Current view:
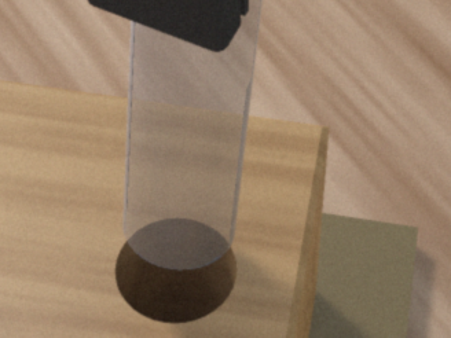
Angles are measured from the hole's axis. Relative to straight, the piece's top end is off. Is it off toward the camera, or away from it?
away
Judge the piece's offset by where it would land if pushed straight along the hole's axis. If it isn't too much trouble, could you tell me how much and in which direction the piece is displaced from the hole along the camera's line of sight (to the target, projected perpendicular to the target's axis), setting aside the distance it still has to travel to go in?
1 mm away from the camera
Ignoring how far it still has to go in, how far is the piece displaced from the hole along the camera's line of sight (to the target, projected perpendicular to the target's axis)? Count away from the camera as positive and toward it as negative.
+1 mm
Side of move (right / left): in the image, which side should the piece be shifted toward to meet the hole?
Left
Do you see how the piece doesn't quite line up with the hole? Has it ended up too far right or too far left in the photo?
It's ended up too far right.
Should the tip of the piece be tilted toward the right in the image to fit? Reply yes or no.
yes
